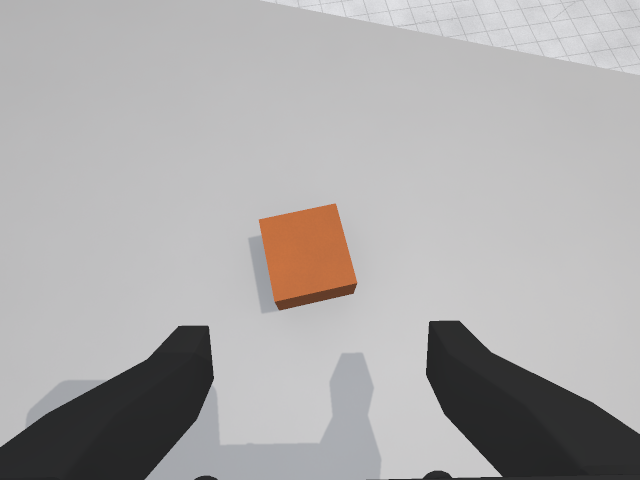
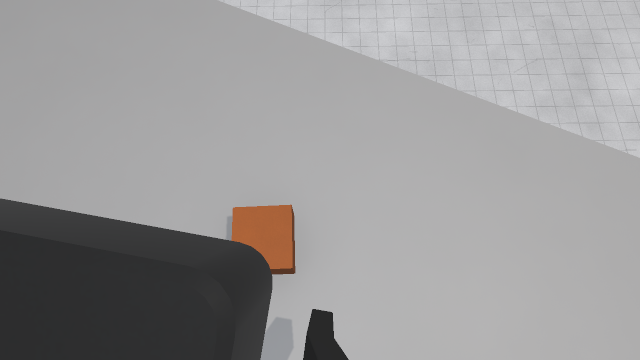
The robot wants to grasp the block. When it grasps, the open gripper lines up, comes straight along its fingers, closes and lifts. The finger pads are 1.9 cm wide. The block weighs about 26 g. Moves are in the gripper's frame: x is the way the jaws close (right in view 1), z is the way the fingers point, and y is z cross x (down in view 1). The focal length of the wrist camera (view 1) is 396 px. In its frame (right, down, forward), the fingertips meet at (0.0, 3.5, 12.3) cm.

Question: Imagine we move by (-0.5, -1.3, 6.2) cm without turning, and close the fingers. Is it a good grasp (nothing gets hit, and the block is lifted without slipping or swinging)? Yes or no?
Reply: Yes

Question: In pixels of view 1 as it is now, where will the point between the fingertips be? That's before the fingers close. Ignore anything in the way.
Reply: (307, 254)

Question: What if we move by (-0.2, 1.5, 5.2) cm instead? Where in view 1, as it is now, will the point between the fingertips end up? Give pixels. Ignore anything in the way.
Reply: (313, 319)

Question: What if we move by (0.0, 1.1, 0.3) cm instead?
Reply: (320, 377)
